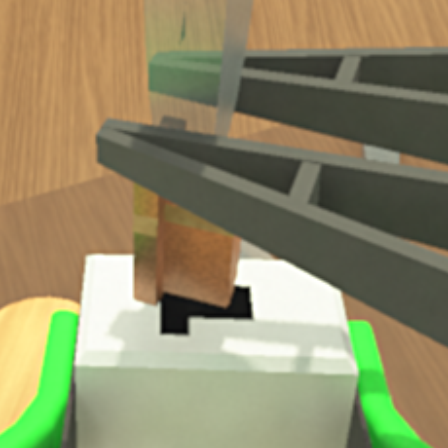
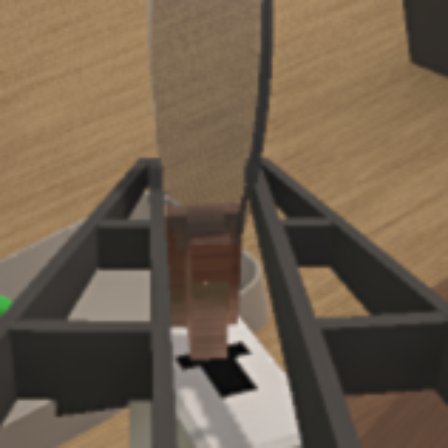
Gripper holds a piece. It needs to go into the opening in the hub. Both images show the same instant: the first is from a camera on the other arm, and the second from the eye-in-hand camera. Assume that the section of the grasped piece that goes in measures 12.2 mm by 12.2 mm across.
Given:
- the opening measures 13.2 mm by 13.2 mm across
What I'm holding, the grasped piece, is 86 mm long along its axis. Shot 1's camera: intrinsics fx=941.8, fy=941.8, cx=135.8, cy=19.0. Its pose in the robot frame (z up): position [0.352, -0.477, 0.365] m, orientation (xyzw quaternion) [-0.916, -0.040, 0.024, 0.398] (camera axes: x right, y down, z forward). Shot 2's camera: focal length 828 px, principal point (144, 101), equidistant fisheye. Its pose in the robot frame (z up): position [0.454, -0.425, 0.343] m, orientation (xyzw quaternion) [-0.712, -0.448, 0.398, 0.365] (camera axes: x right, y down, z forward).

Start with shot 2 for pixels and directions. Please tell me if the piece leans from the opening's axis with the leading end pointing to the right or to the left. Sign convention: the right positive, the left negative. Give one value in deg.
2

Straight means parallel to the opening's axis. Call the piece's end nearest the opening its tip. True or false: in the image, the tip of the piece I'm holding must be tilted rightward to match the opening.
False

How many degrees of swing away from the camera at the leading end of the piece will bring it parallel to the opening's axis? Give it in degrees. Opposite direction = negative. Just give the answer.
-1

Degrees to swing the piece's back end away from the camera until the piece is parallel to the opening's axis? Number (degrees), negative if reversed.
1

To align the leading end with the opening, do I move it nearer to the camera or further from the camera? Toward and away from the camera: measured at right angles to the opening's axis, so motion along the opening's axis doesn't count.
nearer

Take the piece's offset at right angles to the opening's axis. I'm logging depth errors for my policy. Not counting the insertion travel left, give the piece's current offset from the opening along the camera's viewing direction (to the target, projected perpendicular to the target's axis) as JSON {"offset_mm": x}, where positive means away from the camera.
{"offset_mm": 1.2}

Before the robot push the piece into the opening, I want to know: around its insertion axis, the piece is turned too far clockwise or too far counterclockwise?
Too far clockwise

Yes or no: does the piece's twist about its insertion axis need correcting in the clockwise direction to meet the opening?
No

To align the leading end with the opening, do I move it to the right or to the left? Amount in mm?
3.7 mm right
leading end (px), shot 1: (189, 281)
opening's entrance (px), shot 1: (206, 301)
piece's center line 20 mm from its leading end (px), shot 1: (195, 166)
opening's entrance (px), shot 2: (224, 370)
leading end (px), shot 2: (204, 337)
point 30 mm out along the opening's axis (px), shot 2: (235, 219)
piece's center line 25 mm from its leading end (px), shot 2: (207, 208)
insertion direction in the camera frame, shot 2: [-0.01, 0.93, 0.36]
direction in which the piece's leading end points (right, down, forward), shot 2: [0.02, 0.93, 0.37]
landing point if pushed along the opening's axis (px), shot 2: (202, 365)
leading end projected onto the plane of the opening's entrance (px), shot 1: (187, 314)

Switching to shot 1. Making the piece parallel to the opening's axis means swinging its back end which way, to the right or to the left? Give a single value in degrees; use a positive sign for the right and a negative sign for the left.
0

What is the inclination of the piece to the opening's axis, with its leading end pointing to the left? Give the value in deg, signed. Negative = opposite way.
0

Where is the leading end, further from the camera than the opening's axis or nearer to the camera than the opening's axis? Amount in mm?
2.9 mm nearer

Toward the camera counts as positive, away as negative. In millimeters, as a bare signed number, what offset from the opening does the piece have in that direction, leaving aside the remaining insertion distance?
2.9
